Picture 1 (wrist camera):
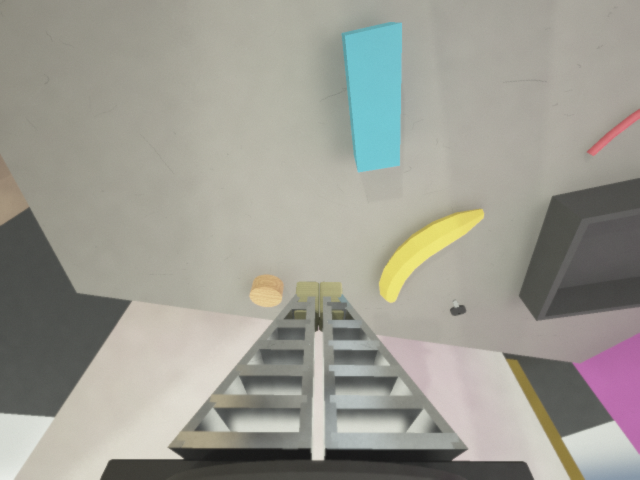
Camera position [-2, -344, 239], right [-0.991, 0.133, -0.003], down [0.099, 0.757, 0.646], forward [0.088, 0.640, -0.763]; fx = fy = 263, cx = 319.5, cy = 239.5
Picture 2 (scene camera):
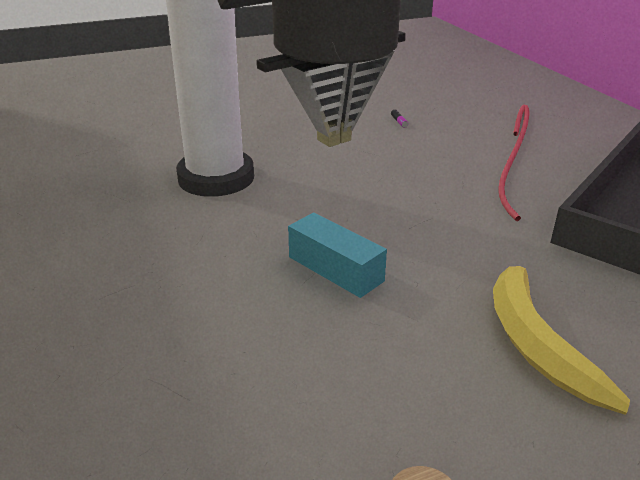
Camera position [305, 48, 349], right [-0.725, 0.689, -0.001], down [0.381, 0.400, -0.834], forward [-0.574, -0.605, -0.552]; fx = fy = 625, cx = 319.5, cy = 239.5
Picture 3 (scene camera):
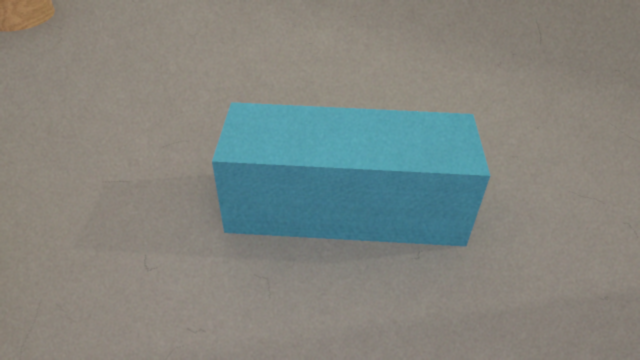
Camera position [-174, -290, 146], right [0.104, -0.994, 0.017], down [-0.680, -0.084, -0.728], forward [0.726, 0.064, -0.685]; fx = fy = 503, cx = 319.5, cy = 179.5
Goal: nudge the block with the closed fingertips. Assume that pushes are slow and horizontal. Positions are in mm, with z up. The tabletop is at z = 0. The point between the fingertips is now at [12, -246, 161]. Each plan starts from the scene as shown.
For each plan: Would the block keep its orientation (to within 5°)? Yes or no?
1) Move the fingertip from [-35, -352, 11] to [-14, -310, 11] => No
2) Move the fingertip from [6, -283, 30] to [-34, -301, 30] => No
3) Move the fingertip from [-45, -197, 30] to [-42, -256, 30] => Yes
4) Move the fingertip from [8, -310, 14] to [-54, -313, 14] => No
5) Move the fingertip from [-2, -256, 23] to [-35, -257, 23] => No
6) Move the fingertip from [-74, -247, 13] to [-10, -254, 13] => No
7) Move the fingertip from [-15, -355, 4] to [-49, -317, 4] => No
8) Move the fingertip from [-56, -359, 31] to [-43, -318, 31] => Yes
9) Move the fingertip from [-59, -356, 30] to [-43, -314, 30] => Yes
